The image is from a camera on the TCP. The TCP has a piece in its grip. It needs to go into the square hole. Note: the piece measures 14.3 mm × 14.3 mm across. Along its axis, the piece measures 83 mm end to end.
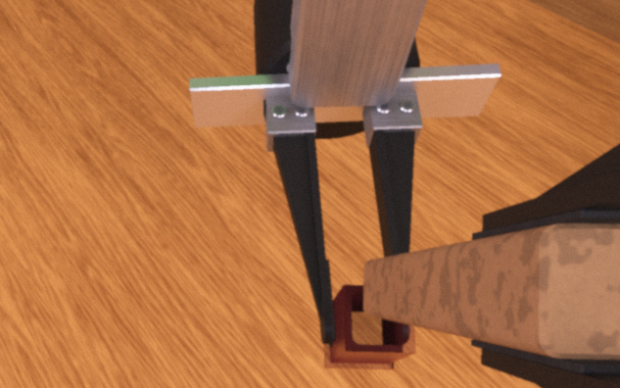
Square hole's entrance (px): [379, 317]
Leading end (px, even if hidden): [391, 288]
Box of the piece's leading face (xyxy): [365, 262, 418, 314]
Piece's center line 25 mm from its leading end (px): [425, 288]
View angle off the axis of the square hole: 16.1 deg
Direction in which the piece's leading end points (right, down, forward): [0.06, 0.02, 1.00]
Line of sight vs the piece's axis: 15.2 deg
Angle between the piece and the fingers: 0.0 deg
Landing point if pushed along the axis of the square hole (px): [382, 296]

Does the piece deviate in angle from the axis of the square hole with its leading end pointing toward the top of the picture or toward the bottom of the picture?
Up

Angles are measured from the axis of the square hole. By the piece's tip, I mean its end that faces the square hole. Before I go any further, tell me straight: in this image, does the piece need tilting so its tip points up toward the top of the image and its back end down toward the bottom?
No

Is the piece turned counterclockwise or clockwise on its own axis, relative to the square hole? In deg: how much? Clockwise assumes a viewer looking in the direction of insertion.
0.0 deg

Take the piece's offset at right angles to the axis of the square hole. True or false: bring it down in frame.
True

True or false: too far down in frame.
False

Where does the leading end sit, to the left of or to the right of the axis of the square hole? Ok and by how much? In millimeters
1 mm right

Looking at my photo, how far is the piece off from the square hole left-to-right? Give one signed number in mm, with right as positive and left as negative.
+1 mm

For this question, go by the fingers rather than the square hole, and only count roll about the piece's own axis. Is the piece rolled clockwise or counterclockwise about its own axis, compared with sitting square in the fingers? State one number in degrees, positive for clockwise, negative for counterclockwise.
0.0
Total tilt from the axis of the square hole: 13.5 deg
